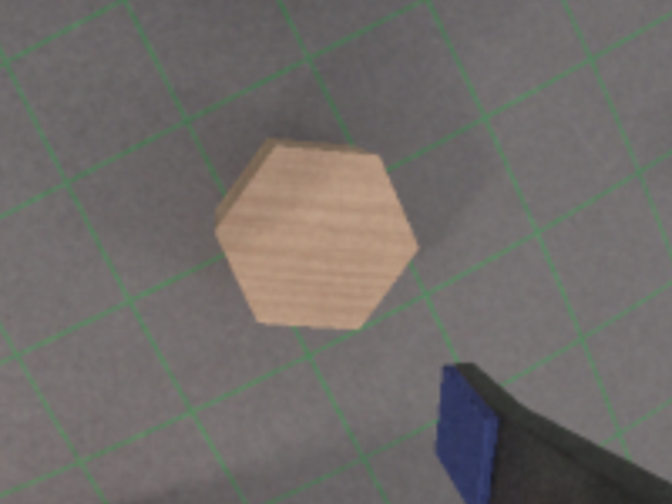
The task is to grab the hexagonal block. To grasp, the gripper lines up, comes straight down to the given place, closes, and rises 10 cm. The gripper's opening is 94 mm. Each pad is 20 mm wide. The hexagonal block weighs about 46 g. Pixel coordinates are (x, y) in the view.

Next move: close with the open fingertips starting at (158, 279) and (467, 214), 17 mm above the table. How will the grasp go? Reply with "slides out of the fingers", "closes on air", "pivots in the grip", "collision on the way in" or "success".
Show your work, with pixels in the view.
Way in: clear.
The fingers overlap it by 21 mm from their tips.
Width at the pads: 52 mm
Once gripped, the pads press on it about 5° from head-on.
Weight: about 46 g
Center of mass: (310, 228), 6 mm horizontally from the middle of where it's gripped
The pads can hold that.
Answer: success
